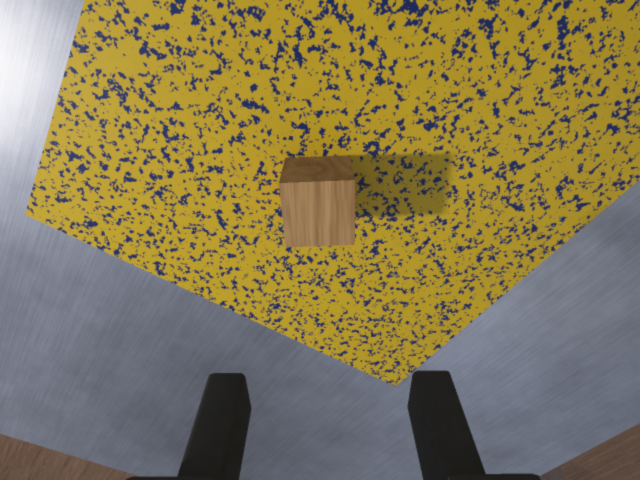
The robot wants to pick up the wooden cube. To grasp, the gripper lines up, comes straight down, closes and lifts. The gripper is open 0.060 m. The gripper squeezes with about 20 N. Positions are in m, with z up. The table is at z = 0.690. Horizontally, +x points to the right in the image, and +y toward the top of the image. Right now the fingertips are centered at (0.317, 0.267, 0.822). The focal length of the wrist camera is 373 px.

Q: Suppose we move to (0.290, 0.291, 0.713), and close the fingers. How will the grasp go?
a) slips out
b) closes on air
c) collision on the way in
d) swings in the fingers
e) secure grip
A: c
